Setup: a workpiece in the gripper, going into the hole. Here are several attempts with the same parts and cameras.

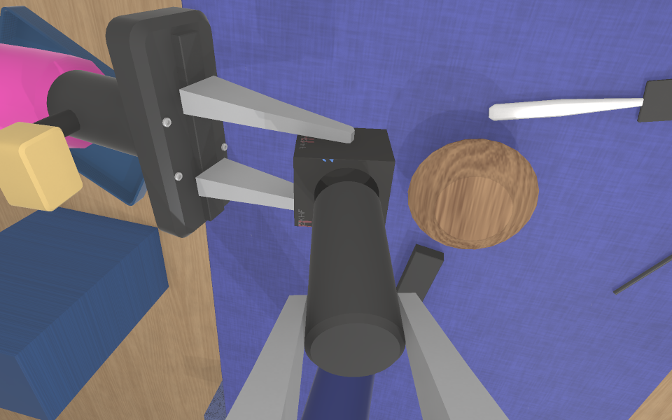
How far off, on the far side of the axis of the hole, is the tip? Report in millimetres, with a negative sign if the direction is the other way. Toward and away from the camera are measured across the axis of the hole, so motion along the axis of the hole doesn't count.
0.0
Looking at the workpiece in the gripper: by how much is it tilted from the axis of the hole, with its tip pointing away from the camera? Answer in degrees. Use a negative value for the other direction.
0

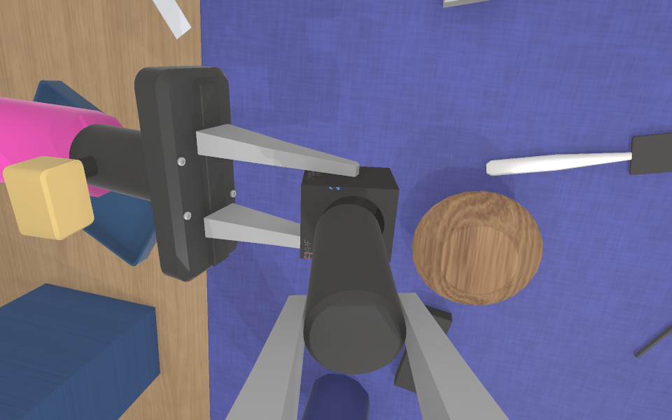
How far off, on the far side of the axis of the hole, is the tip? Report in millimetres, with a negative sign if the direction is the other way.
1.2
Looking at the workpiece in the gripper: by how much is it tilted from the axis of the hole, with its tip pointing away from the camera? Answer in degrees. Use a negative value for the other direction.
2

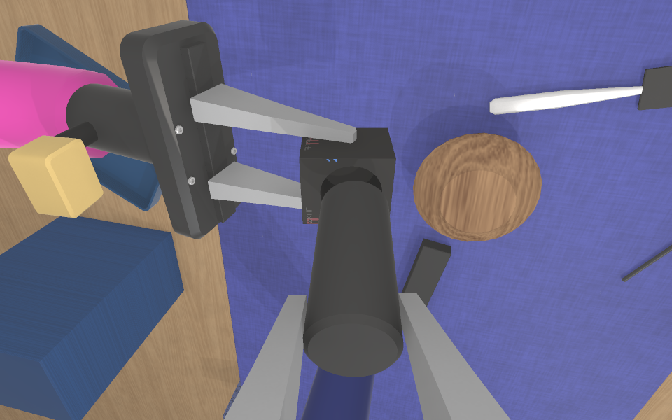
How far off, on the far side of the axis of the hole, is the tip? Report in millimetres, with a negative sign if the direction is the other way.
-4.4

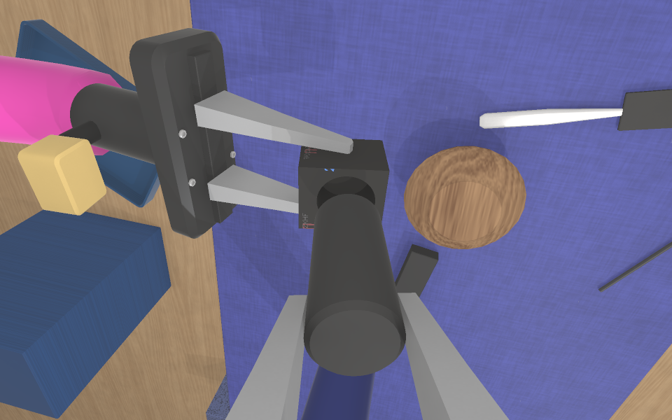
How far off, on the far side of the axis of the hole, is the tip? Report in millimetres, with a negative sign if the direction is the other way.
-6.1
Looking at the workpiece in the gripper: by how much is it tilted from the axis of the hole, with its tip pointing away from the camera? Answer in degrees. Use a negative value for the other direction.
8

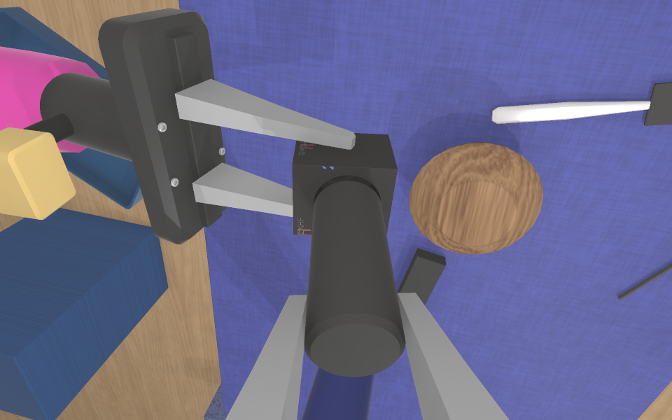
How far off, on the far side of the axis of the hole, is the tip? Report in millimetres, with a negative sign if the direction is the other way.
0.0
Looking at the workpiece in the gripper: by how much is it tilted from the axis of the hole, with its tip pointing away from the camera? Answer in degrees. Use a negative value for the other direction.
0

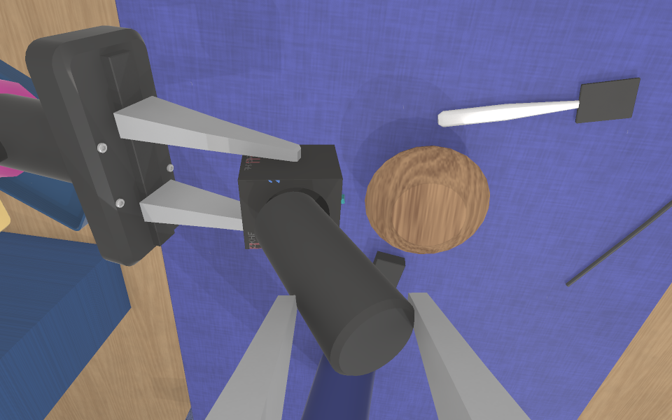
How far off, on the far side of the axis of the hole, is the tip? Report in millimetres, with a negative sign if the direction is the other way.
-2.7
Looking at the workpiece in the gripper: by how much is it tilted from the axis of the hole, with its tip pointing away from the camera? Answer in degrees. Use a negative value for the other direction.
3

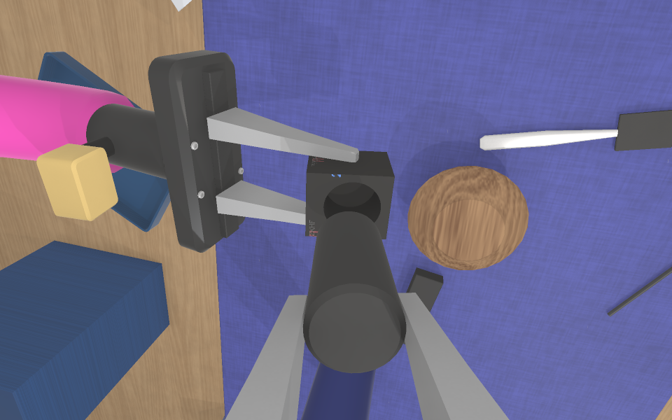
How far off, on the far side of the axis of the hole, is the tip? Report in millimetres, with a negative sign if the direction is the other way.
1.6
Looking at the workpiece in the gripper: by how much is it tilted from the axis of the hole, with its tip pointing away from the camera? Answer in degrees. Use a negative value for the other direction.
13

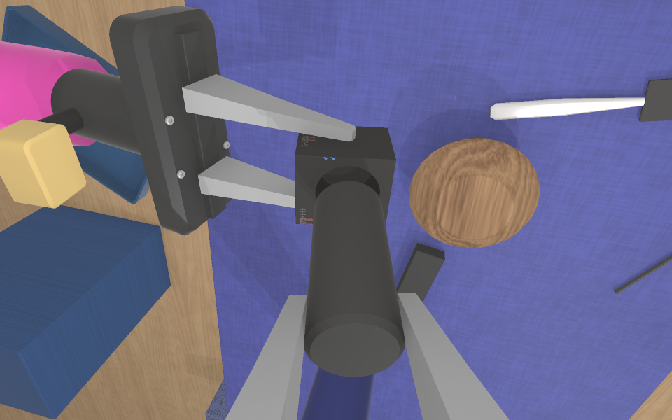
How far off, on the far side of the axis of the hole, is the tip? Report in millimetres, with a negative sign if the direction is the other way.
-0.1
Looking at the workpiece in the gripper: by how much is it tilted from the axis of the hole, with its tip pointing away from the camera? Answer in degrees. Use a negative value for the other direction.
0
